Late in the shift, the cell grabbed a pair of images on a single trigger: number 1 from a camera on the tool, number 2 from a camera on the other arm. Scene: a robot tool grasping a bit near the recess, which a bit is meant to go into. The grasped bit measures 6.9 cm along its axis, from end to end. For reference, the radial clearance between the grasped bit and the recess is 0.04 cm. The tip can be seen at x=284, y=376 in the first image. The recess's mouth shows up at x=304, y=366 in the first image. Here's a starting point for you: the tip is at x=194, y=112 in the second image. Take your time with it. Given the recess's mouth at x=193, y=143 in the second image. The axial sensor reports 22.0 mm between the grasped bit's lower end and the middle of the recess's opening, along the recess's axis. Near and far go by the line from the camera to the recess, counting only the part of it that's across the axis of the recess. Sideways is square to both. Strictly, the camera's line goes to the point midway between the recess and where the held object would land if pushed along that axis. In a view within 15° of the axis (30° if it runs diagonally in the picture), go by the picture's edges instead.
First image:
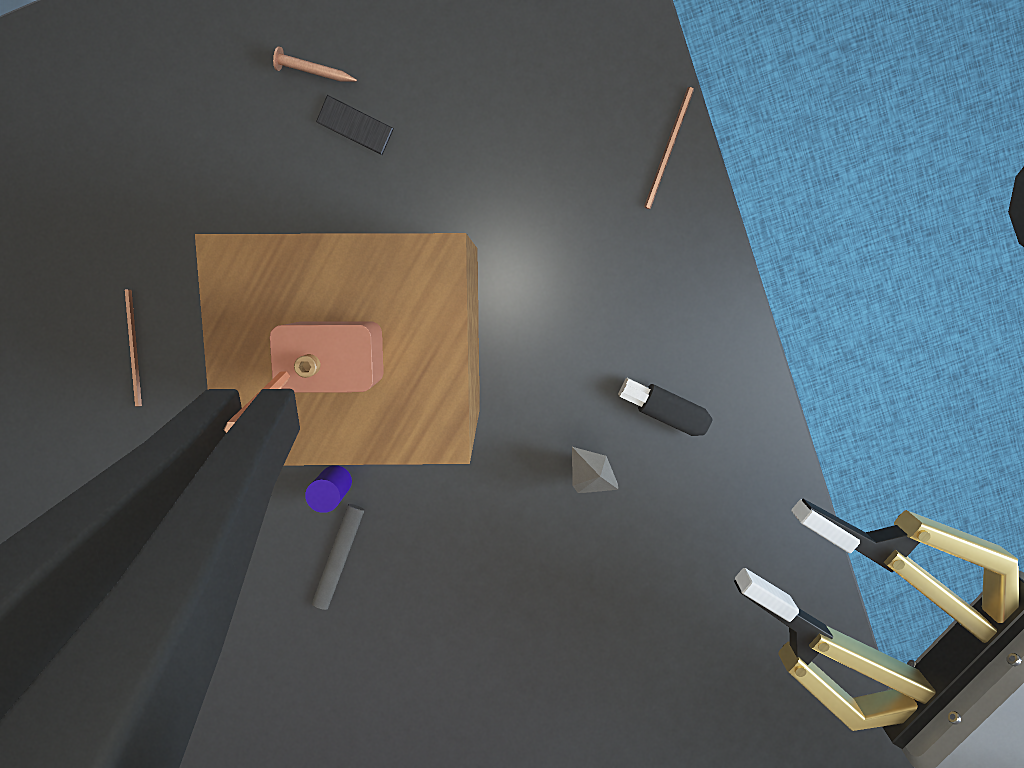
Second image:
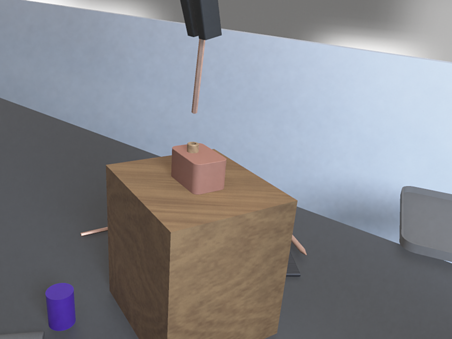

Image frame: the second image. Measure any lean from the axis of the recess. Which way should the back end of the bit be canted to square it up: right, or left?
It should be canted left.

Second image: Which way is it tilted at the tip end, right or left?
left

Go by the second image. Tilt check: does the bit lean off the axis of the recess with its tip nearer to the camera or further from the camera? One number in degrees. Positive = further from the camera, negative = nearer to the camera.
+9

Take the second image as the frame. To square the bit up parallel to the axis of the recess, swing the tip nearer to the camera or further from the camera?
nearer
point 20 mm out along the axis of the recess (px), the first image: x=286, y=374
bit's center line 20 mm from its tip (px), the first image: x=272, y=387
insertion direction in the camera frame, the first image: [-0.01, -0.16, 0.99]
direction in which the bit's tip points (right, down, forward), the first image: [-0.18, -0.19, 0.97]
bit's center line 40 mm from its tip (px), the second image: x=200, y=54
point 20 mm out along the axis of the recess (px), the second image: x=194, y=115
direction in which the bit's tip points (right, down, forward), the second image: [-0.14, 0.84, 0.52]
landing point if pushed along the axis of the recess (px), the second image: x=192, y=143
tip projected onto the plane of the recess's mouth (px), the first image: x=304, y=367
